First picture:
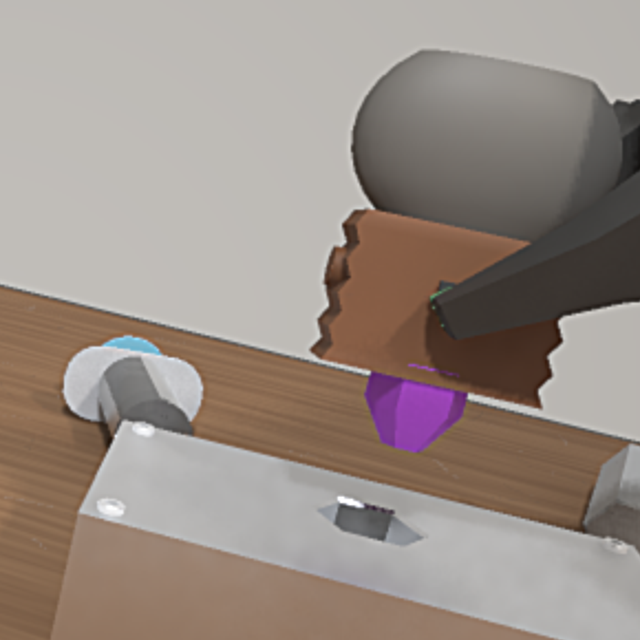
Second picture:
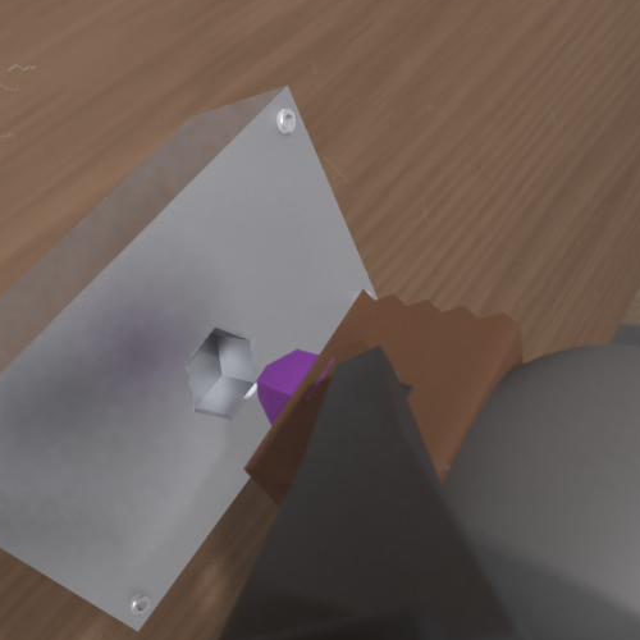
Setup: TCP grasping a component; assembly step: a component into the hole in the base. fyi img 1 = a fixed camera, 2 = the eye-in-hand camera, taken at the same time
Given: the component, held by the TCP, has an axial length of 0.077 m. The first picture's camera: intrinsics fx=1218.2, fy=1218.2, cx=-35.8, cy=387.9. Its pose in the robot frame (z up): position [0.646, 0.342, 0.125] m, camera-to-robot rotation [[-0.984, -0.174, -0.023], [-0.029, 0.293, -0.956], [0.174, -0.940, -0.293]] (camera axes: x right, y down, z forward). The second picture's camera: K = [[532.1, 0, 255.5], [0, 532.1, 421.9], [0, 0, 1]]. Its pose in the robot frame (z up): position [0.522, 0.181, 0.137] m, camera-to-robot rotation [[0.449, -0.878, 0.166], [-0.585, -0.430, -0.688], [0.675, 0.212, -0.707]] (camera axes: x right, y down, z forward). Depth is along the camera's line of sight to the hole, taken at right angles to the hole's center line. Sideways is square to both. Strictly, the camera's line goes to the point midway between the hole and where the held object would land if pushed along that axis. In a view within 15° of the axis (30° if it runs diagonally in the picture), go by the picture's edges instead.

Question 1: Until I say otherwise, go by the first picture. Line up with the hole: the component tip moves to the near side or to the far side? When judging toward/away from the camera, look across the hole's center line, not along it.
Far side
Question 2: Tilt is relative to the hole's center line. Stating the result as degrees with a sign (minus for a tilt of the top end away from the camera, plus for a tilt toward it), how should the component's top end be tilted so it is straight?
+8°
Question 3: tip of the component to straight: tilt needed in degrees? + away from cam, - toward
+8°
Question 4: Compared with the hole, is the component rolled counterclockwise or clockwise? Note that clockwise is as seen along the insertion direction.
Counterclockwise
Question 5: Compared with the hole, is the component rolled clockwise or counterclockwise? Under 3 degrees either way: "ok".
Counterclockwise
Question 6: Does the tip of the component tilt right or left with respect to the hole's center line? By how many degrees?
1 degree right
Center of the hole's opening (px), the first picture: [369, 520]
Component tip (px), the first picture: [401, 446]
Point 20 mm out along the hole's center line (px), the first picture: [396, 432]
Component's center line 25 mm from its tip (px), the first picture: [434, 328]
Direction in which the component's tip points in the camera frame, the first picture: [-0.21, 0.96, 0.16]
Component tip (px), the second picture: [268, 382]
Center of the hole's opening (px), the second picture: [225, 373]
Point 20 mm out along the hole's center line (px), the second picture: [283, 387]
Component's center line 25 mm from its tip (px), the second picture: [368, 416]
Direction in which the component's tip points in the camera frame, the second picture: [-0.73, -0.30, 0.61]
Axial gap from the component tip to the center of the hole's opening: 18.0 mm
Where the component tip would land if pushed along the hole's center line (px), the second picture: [216, 370]
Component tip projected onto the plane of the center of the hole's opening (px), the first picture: [377, 526]
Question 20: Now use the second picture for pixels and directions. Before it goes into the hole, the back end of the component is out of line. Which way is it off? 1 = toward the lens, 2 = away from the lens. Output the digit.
2
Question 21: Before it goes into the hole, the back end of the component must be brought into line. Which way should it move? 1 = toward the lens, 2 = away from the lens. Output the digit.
1
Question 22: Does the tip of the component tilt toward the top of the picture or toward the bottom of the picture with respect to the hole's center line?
Up
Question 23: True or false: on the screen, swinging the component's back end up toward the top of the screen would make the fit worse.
False
